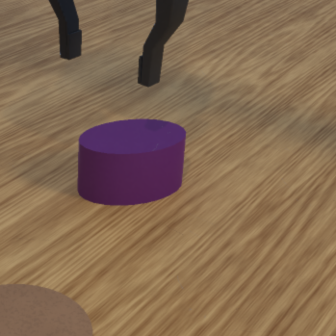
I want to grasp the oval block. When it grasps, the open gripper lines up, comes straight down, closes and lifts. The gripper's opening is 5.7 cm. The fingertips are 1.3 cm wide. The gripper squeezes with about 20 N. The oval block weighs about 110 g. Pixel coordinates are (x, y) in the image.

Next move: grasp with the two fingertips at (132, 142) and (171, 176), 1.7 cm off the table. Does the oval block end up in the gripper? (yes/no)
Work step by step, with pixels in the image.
Way in: clear.
The fingers overlap it by 2.2 cm from their tips.
Width at the pads: 4.8 cm
Once gripped, the pads press on it about 15° from head-on.
Weight: about 110 g
Center of mass: (132, 161), 1.6 cm horizontally from the middle of where it's gripped
The pads can hold that.
Answer: yes
